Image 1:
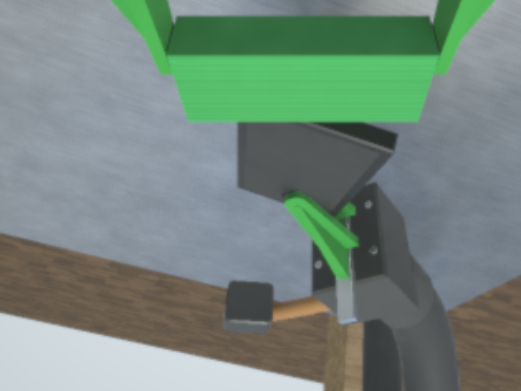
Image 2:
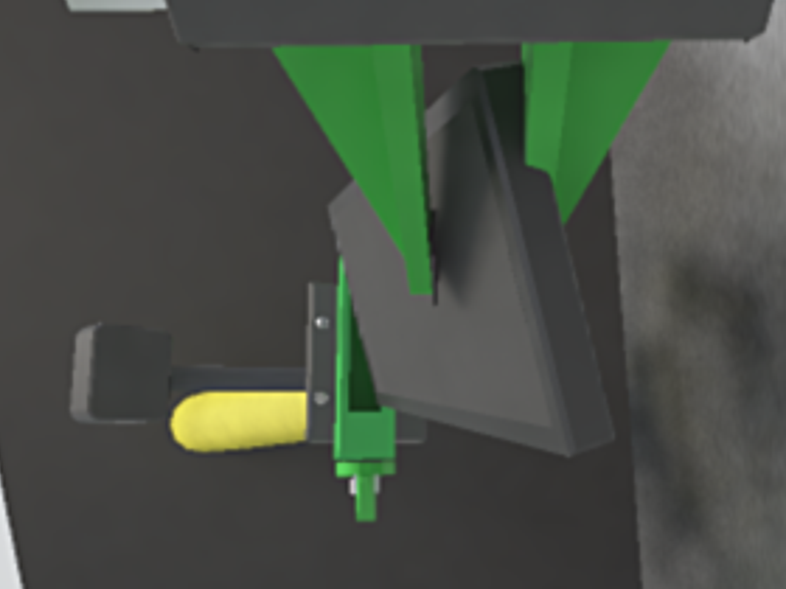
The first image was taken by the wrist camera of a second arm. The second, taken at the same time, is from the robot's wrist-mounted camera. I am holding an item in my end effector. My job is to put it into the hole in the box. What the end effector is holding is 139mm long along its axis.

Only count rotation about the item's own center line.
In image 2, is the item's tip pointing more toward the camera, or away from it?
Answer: Away
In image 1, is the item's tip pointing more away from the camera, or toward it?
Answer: Toward
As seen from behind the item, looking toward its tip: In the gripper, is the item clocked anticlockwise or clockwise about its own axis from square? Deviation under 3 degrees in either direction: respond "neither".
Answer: Anticlockwise
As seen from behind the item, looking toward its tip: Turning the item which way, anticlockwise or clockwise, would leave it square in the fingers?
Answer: Clockwise
